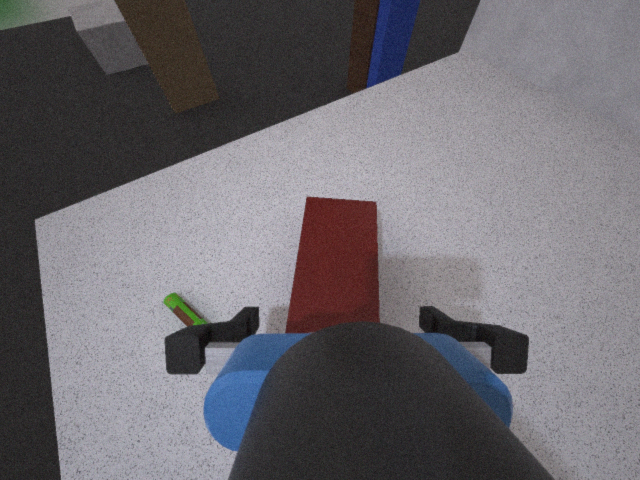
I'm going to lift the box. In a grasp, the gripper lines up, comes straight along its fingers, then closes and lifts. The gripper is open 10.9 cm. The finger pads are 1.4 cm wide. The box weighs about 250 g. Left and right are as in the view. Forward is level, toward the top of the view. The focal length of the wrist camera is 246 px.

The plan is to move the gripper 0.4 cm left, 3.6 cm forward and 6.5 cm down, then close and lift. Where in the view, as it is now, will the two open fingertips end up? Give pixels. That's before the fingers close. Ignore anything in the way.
(273, 294) and (384, 294)

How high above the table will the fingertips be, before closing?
4.9 cm

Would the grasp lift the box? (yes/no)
yes
